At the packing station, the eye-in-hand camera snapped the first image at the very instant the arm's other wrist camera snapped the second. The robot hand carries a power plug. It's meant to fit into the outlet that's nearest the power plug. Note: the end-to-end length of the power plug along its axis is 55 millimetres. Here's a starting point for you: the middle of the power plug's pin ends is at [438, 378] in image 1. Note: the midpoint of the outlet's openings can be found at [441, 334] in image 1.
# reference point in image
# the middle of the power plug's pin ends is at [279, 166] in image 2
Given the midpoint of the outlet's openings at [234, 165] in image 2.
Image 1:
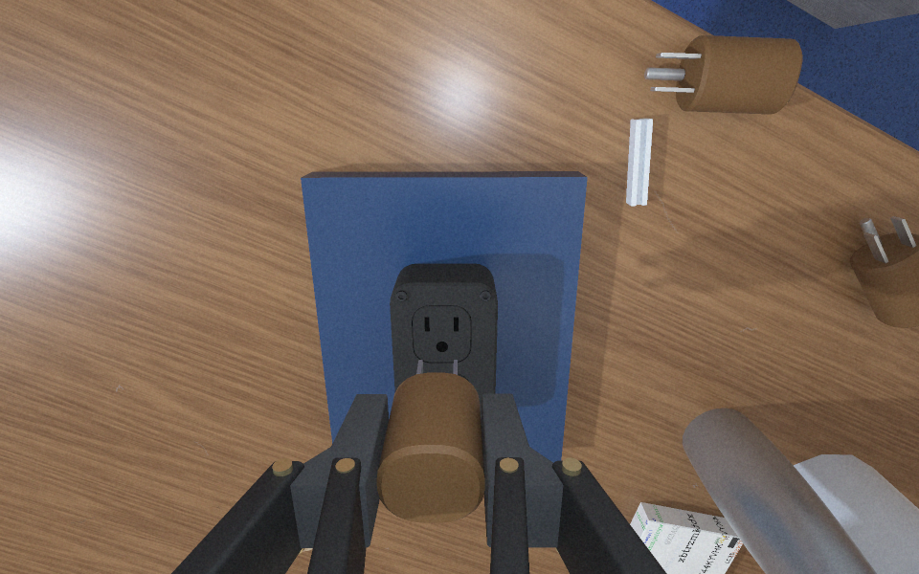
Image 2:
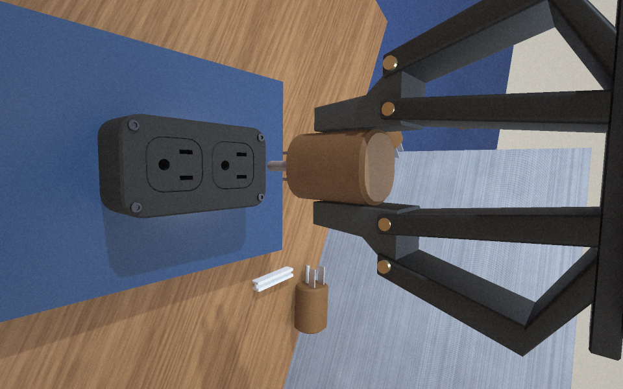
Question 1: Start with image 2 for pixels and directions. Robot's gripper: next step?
It's lined up and straight, so guide it straight in.

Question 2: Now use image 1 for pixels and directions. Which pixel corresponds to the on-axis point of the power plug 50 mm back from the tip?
[431, 476]

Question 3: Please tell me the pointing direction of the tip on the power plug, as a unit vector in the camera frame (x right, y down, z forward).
[0.00, -0.36, 0.93]

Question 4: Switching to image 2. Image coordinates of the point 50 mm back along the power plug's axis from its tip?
[369, 167]

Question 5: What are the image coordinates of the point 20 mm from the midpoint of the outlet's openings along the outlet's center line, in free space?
[257, 165]

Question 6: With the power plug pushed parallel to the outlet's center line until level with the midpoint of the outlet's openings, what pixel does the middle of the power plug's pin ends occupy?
[234, 165]

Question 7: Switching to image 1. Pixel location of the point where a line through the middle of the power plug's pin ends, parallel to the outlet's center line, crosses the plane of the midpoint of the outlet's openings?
[441, 334]

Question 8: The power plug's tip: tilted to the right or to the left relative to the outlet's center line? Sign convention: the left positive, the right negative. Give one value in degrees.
0
